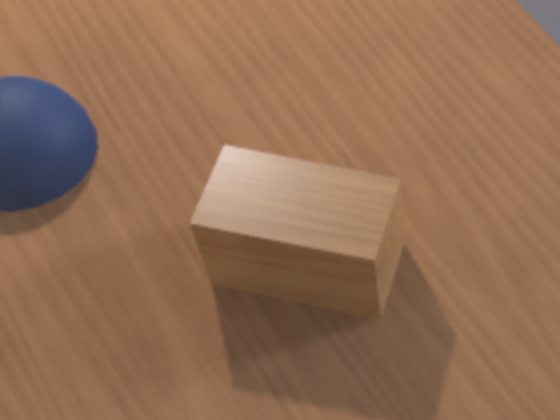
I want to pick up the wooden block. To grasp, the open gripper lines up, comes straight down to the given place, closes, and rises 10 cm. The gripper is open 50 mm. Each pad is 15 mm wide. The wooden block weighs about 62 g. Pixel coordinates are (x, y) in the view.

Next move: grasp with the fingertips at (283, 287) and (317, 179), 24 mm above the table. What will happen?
It's held firmly, and lifts cleanly.
